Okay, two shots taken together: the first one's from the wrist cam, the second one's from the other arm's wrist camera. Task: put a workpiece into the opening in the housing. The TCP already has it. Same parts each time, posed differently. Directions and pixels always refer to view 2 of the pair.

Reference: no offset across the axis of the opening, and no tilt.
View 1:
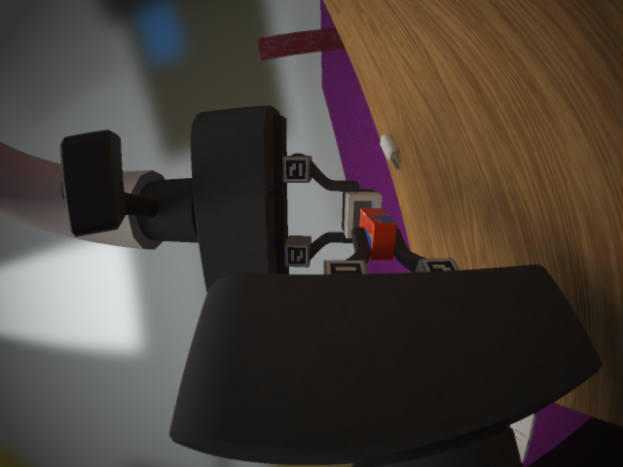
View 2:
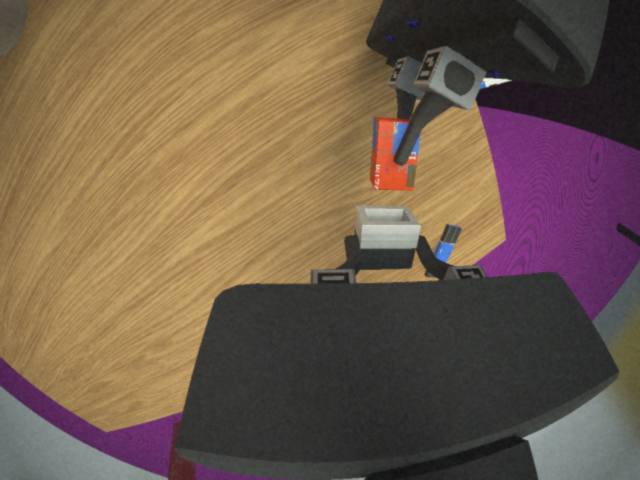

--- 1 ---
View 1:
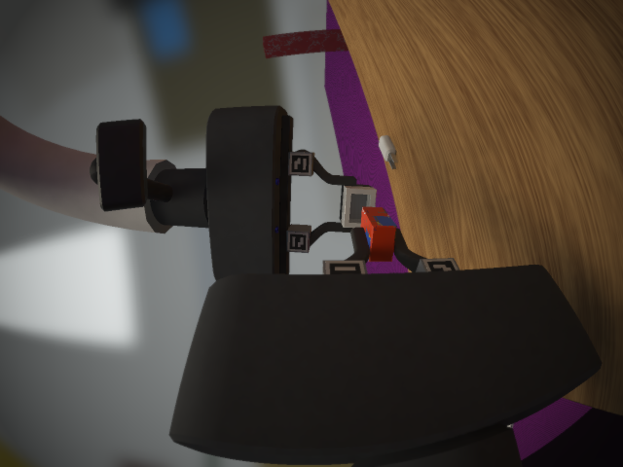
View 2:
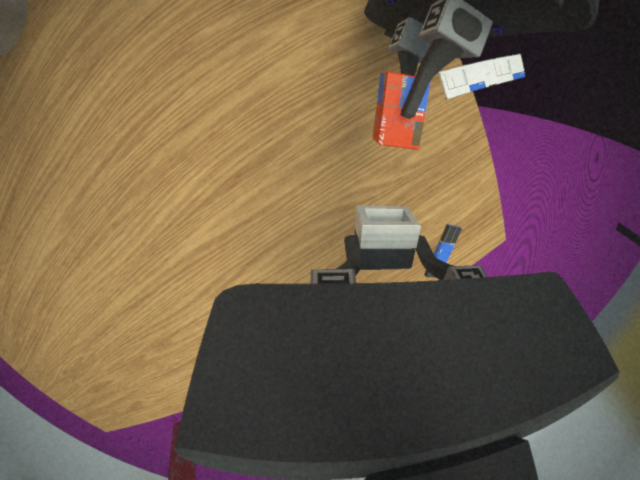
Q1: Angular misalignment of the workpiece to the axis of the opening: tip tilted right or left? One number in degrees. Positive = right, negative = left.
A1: -4

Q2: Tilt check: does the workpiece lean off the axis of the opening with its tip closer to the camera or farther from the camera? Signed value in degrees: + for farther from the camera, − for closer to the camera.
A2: 1

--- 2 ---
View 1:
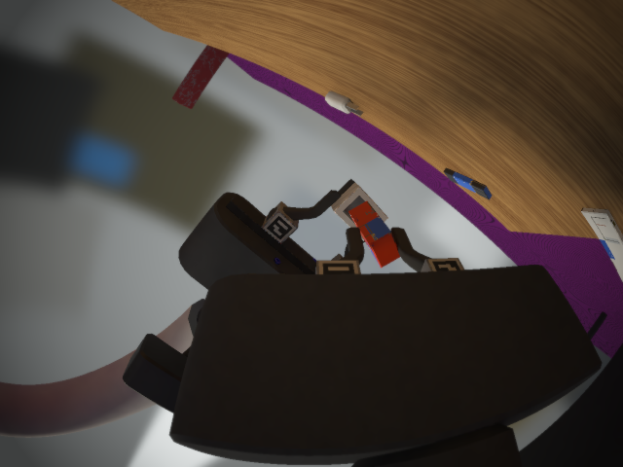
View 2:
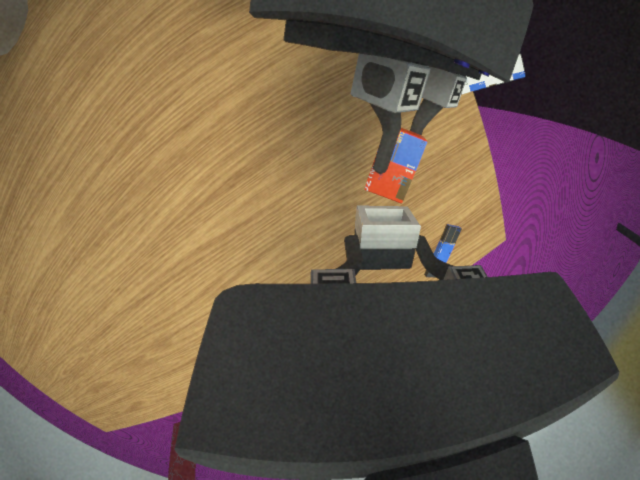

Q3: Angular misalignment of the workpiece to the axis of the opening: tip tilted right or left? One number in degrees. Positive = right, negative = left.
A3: -14

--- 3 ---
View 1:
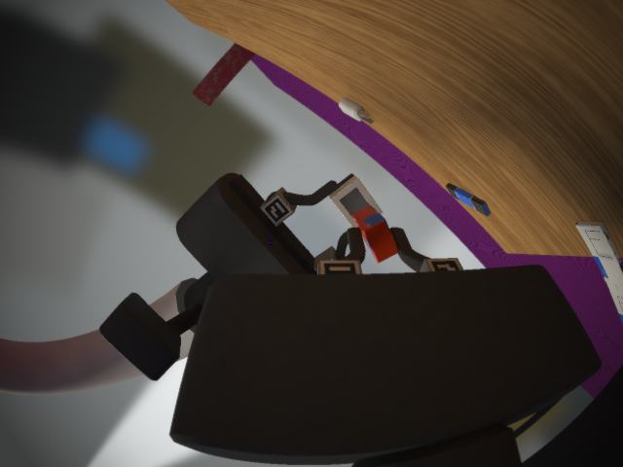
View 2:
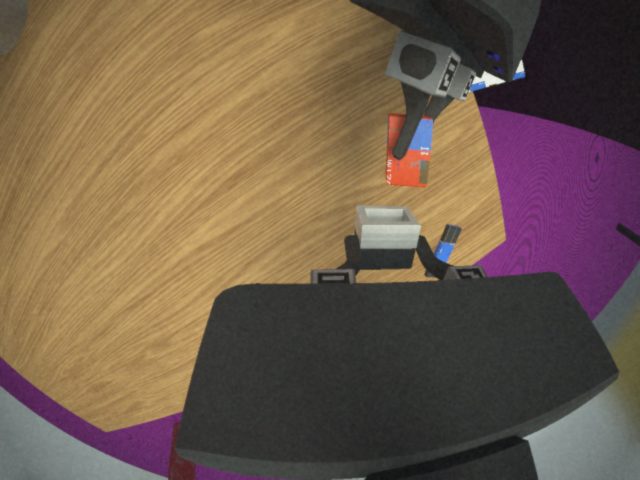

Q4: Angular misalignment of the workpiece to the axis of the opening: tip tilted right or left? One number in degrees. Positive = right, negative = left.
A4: 2

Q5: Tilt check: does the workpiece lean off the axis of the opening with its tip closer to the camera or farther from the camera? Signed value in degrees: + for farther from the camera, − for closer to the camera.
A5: -1
